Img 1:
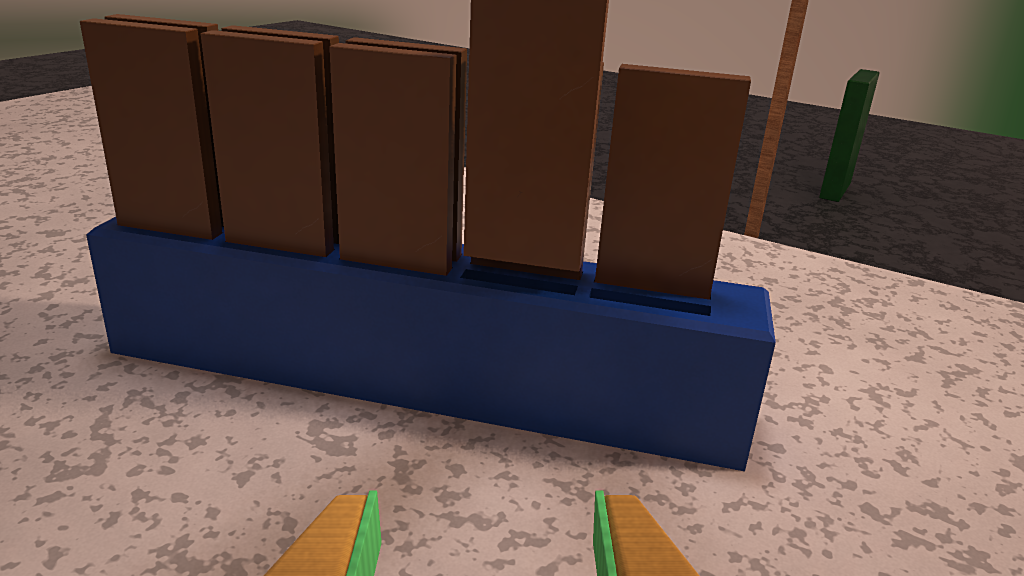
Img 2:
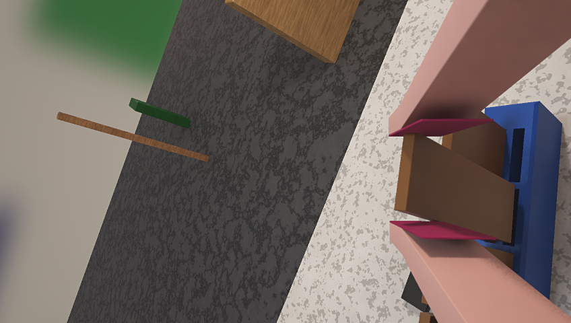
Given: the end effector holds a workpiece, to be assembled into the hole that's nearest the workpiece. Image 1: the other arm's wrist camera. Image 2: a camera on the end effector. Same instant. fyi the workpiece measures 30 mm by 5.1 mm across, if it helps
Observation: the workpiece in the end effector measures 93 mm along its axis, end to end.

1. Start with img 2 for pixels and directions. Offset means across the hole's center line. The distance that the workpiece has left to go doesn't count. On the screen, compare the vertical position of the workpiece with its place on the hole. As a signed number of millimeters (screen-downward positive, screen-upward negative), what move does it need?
+1.0 mm
